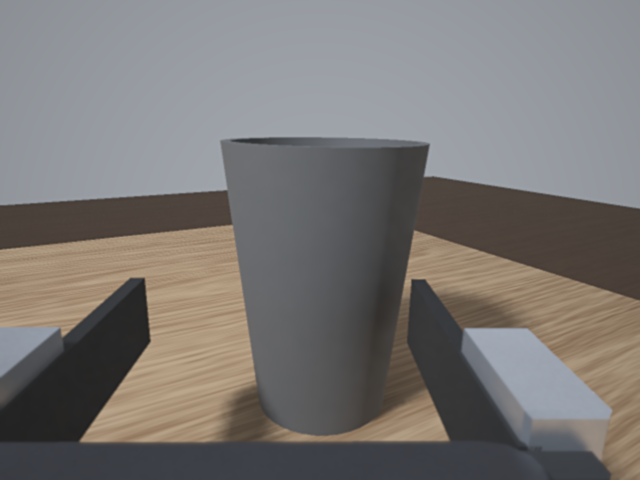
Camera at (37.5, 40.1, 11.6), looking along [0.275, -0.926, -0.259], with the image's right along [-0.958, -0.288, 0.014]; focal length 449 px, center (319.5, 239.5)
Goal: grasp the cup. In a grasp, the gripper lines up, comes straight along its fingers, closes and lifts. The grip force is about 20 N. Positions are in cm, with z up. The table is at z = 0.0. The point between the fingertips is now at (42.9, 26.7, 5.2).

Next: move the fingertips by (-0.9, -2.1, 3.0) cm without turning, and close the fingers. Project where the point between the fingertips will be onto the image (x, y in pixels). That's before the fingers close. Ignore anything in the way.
(324, 216)

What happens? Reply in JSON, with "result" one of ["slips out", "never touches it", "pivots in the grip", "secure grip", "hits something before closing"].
{"result": "secure grip"}
